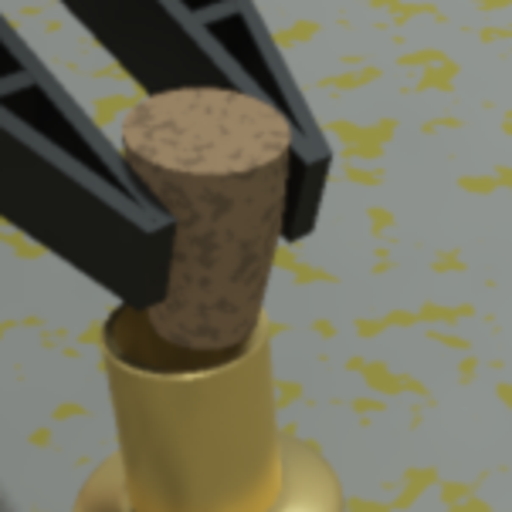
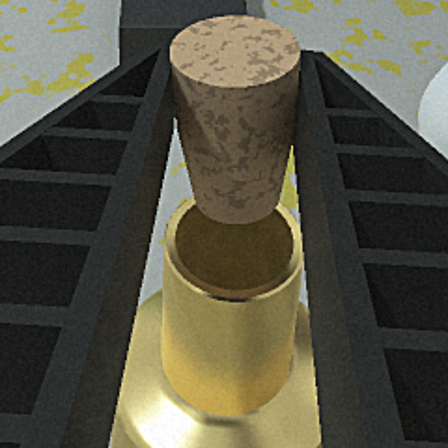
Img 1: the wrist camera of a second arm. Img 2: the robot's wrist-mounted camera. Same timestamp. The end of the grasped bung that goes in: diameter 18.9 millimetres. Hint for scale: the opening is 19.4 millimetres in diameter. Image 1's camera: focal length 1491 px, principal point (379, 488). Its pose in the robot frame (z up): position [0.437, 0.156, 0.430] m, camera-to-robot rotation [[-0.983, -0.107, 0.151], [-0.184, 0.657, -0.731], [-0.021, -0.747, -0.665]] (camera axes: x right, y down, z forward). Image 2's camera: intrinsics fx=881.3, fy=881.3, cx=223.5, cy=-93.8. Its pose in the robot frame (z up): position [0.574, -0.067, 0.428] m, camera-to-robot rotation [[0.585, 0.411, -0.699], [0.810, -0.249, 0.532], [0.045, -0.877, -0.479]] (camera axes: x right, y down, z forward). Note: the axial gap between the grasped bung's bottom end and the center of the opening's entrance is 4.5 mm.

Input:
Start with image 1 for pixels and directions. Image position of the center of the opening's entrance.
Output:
(184, 326)
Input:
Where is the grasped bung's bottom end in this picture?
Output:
(204, 316)
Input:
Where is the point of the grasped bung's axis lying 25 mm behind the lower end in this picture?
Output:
(206, 151)
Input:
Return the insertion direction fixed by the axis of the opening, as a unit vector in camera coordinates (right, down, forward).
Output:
[0.02, 0.75, 0.66]
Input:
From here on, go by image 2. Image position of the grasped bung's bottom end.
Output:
(237, 193)
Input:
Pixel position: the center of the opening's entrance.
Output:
(234, 238)
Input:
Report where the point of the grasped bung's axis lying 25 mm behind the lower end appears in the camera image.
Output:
(235, 65)
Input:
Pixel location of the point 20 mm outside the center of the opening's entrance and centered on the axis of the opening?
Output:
(241, 147)
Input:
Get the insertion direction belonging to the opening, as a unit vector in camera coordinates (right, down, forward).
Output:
[-0.04, 0.88, 0.48]
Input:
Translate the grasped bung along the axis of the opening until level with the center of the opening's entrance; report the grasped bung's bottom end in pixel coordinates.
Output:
(235, 212)
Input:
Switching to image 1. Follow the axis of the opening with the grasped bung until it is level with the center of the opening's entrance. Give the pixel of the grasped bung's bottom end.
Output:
(207, 343)
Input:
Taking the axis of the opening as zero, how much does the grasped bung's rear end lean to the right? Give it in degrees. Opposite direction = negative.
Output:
6
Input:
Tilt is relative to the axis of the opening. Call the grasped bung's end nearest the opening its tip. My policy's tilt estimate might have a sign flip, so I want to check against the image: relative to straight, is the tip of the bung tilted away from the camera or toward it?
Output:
The tip is tilted away from the camera.
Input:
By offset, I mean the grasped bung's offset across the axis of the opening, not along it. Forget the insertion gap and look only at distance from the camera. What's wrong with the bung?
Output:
Too close to the camera.
